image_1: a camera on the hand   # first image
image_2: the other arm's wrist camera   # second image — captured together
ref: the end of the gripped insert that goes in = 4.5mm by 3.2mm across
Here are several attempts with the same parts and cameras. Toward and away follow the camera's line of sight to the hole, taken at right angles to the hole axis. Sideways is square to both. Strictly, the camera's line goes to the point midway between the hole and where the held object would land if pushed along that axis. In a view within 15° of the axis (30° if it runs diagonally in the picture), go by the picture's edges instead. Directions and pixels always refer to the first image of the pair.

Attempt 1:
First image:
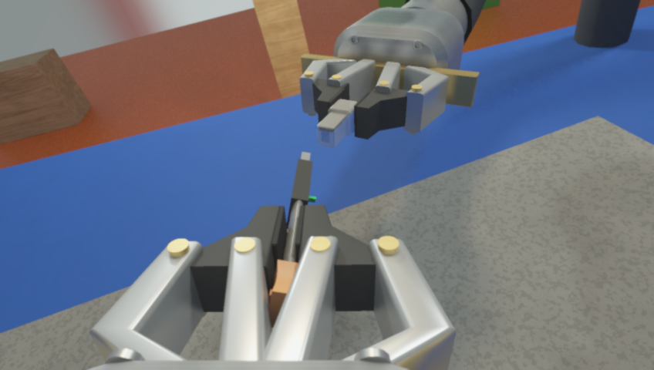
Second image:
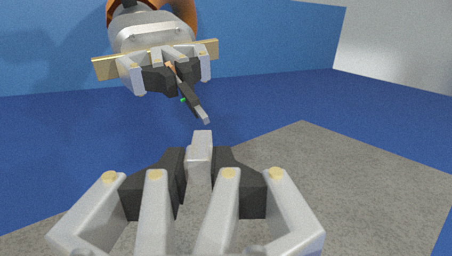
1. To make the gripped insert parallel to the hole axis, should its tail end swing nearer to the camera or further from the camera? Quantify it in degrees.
Further, 20.9°

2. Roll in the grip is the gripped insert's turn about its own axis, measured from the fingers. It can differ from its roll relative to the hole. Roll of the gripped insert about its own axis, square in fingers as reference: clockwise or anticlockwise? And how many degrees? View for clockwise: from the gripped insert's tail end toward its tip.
Clockwise, 13.0°

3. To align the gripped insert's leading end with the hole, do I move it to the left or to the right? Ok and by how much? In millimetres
Right, 0.2 mm

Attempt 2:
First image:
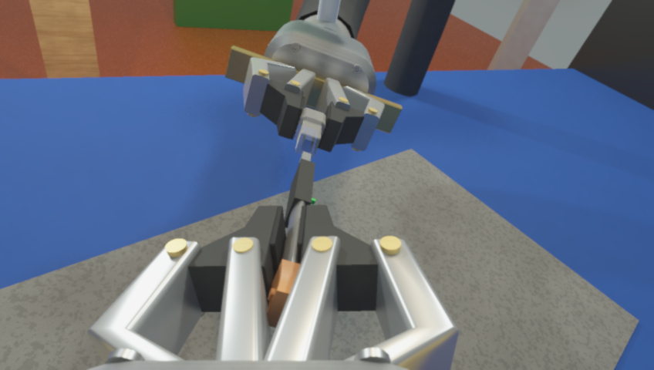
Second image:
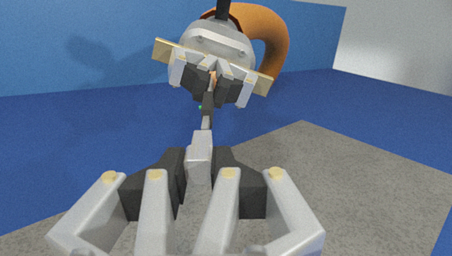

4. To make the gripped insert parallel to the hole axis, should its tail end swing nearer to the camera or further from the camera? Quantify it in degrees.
0.0°

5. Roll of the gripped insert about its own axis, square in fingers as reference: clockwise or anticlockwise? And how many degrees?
Clockwise, 22.4°

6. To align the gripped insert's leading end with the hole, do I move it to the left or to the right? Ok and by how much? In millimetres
Right, 0.2 mm

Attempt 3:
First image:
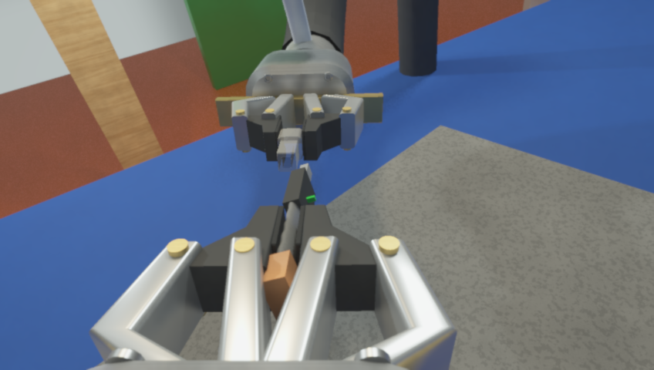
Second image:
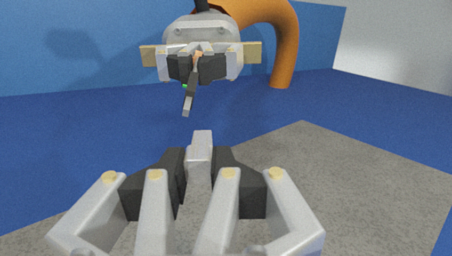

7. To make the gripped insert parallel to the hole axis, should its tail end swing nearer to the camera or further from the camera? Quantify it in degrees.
Further, 5.0°

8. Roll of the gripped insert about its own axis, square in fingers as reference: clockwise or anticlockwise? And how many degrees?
Anticlockwise, 16.2°

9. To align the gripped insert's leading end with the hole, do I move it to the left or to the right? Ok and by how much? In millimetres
Left, 8.2 mm

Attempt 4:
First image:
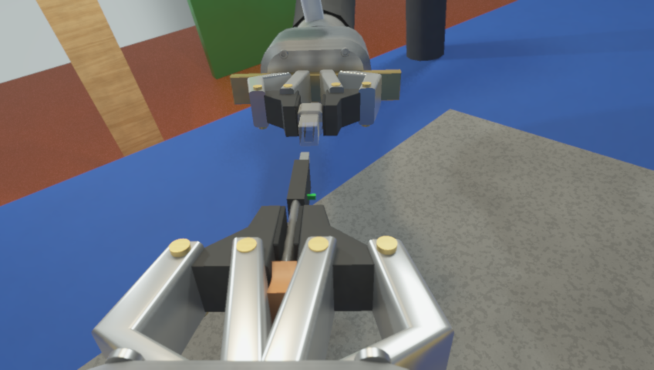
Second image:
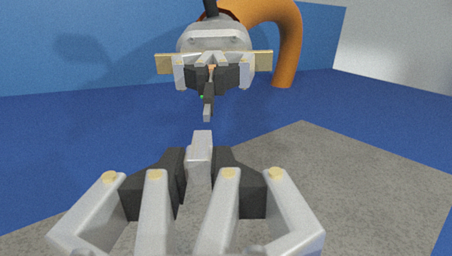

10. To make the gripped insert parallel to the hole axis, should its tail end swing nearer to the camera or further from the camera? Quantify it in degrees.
0.0°

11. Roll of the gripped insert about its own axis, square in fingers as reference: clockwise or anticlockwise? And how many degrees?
0.0°

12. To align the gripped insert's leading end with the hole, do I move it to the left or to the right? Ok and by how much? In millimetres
0.0 mm

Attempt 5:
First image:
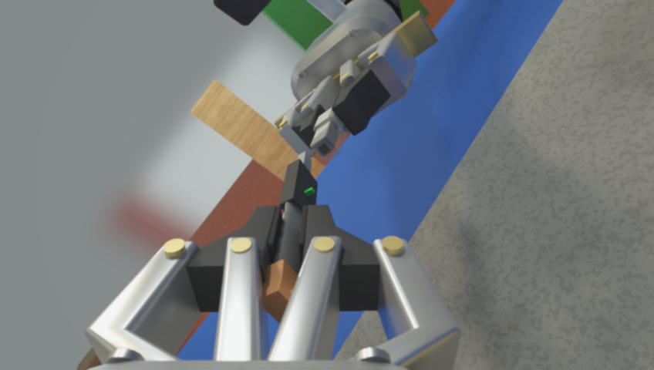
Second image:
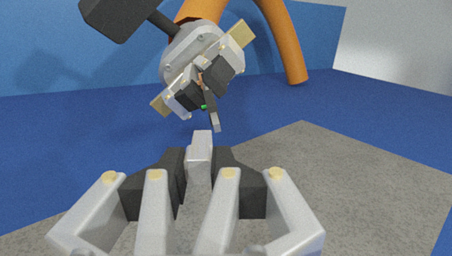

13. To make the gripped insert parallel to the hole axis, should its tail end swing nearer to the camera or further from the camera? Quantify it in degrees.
Further, 6.8°

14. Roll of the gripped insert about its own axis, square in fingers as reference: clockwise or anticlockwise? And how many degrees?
Anticlockwise, 30.0°

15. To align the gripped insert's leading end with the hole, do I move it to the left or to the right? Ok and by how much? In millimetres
Right, 5.9 mm

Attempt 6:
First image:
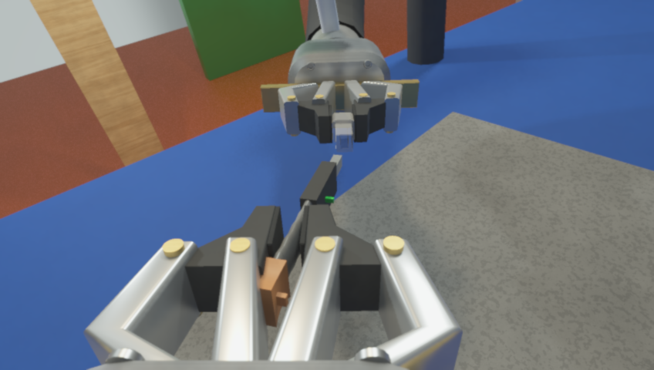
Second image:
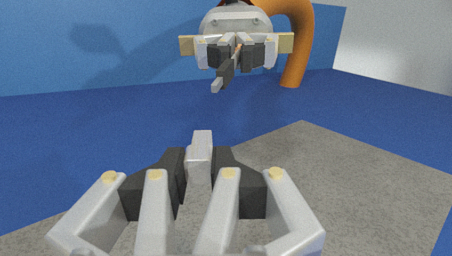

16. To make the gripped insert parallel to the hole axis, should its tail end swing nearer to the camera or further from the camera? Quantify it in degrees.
Further, 2.1°

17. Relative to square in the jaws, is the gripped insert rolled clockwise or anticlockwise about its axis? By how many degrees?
Clockwise, 0.1°

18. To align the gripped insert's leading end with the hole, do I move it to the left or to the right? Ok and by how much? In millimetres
Right, 3.2 mm
